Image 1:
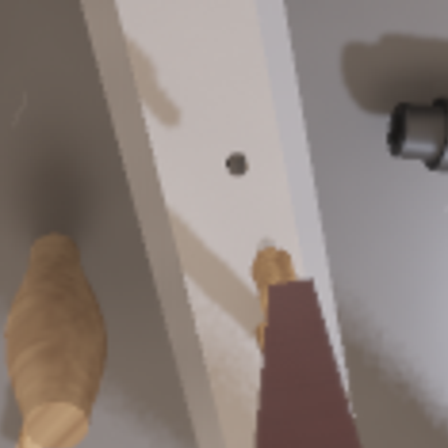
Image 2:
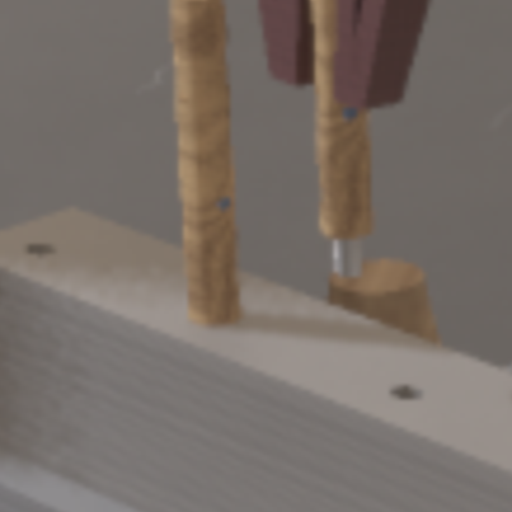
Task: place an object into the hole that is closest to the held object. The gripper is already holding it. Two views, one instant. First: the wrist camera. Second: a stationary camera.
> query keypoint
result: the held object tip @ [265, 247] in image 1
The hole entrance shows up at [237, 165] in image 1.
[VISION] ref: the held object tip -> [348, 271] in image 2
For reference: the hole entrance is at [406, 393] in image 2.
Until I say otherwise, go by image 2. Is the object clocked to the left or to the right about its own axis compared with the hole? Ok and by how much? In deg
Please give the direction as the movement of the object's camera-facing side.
Unclear from this view: probably between 51° left and 13° left. I'd look again from closer, or from another side.
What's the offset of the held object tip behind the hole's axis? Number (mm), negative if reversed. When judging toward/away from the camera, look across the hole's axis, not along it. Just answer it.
5.1
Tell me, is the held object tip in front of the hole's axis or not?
no
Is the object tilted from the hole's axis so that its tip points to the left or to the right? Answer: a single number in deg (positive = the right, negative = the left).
0
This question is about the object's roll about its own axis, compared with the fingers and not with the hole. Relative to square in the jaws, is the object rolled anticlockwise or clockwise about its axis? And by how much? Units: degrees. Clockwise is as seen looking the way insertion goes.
Unclear from this view: somewhere between 57° clockwise and 18° clockwise. A closer look or another angle would help.
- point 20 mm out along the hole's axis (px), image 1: [256, 231]
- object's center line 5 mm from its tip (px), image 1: [270, 265]
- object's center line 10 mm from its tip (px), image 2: [345, 189]
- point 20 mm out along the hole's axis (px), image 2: [399, 225]
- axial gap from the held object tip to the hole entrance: 12.8 mm
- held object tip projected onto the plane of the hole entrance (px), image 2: [353, 377]
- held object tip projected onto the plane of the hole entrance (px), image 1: [253, 205]
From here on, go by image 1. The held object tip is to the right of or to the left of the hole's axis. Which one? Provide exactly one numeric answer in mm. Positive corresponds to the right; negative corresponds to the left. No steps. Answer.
0.7
